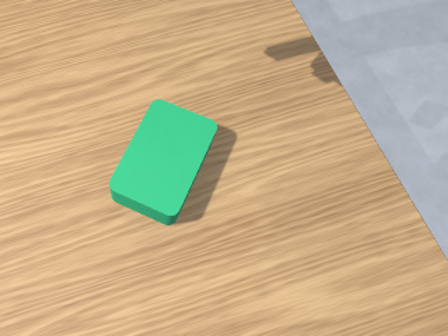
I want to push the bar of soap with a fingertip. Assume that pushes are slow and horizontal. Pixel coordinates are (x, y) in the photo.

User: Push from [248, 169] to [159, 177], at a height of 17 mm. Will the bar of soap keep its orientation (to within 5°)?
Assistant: No
